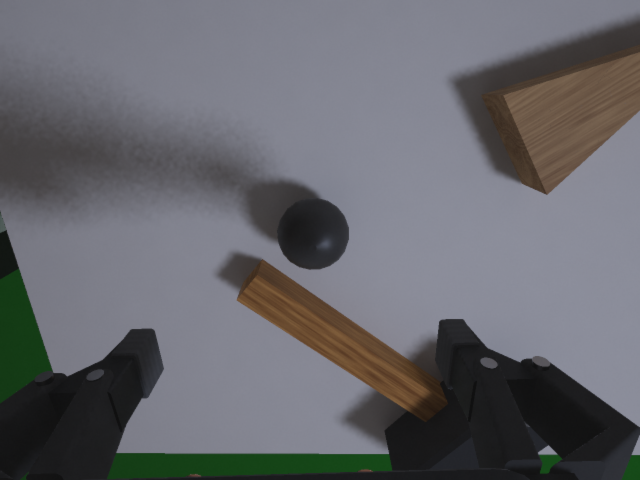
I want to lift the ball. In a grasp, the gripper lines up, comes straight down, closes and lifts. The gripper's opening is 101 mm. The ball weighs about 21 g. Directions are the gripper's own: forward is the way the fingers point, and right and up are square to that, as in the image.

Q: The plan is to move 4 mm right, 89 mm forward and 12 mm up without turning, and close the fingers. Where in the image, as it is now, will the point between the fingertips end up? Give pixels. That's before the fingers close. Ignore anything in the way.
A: (311, 230)

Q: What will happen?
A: It's held firmly, and lifts cleanly.

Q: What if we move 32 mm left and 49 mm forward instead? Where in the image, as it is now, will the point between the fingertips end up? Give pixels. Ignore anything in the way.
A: (237, 282)

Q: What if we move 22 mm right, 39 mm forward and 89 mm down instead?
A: (350, 431)

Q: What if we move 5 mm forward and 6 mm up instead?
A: (297, 323)

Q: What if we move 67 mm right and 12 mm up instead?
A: (487, 311)

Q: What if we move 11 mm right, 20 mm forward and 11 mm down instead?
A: (328, 335)

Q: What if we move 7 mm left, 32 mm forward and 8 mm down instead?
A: (287, 315)

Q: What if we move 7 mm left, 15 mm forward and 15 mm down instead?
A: (284, 352)
